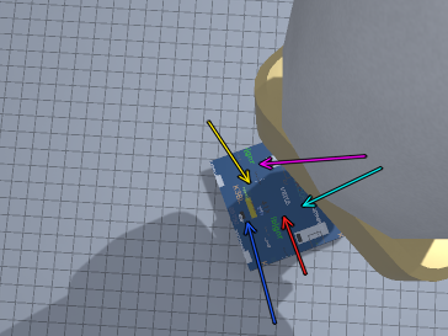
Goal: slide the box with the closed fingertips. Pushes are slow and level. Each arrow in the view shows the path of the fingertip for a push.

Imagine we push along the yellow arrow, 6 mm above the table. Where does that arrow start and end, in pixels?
From (208, 121) to (248, 182)

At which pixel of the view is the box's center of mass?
(277, 199)

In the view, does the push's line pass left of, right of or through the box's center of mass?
Left of it

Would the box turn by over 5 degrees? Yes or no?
Yes
